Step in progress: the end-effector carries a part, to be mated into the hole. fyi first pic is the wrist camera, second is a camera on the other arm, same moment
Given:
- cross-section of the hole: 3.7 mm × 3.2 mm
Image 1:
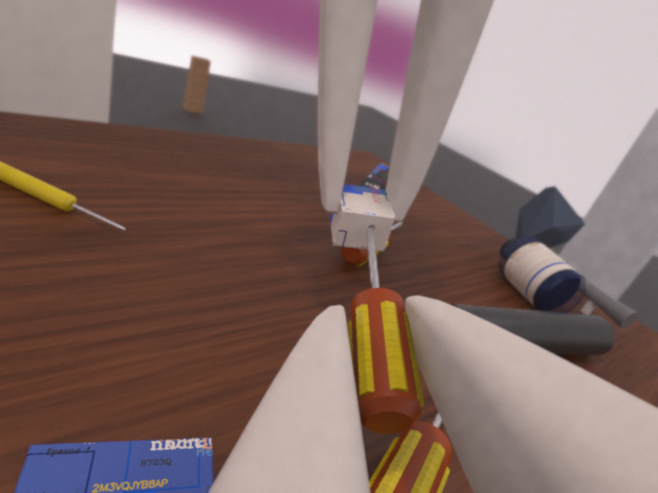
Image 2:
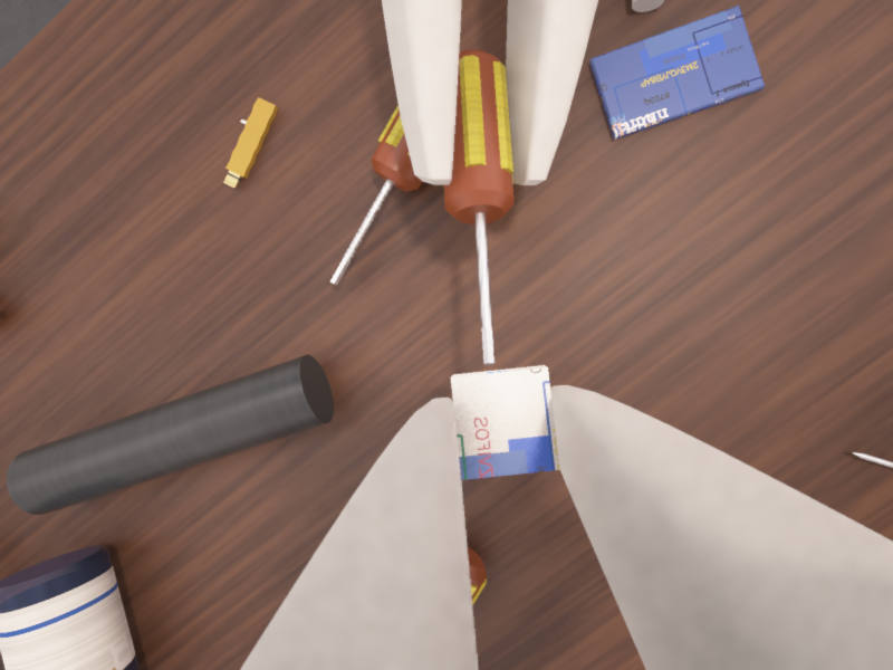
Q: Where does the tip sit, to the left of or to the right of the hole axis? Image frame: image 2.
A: right
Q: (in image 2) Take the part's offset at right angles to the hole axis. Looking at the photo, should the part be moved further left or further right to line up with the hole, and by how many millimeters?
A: Further left, 1.4 mm
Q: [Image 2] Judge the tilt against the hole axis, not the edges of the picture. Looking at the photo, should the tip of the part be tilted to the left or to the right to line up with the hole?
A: To the right.
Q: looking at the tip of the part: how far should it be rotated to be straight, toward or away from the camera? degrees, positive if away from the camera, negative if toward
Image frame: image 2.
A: +6°
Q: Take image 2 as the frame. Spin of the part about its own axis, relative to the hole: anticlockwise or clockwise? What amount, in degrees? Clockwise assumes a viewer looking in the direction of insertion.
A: Can't tell exactly from this view: somewhere between 3° clockwise and 36° anticlockwise. A closer look or another angle would help.
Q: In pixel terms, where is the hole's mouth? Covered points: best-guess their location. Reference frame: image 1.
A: (371, 227)
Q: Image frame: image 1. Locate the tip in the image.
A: (369, 229)
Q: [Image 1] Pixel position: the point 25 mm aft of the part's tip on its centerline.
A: (373, 267)
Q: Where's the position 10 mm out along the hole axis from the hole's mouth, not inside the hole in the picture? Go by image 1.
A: (375, 239)
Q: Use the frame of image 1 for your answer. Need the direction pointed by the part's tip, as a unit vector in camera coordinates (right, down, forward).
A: [0.01, -0.65, 0.76]
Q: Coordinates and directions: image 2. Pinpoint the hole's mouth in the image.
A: (485, 372)
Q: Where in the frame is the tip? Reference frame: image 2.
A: (489, 364)
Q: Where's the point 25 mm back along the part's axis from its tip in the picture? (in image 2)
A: (483, 275)
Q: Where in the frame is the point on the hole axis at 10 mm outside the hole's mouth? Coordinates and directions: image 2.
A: (481, 335)
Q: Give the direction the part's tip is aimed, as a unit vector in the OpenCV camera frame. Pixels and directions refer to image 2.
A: [0.05, 0.98, -0.20]
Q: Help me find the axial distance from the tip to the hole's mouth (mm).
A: 1.9 mm
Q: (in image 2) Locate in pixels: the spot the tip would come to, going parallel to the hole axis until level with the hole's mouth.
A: (490, 371)
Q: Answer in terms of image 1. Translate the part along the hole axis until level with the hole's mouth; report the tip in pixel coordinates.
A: (368, 227)
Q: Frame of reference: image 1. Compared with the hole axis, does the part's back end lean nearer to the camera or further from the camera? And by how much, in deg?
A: further, 4°
